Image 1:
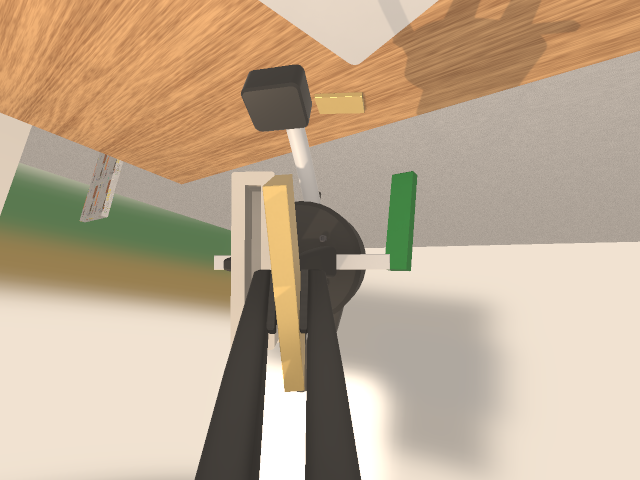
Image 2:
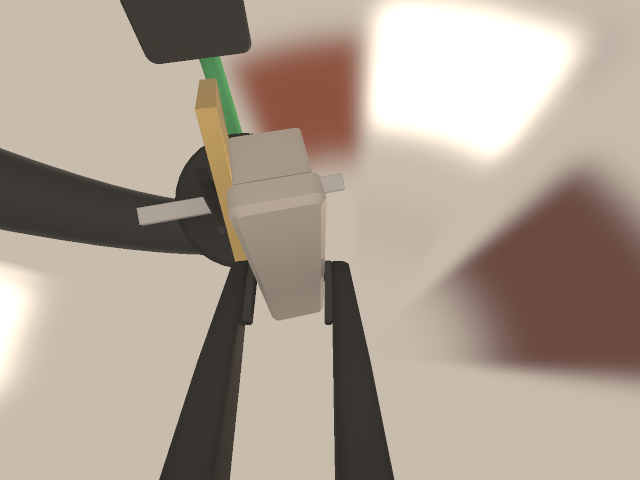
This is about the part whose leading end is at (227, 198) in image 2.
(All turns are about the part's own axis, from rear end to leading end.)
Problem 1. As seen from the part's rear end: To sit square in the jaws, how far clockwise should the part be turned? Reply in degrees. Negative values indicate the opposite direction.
3
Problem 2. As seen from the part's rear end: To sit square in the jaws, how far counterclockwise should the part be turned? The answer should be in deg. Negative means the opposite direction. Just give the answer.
-3
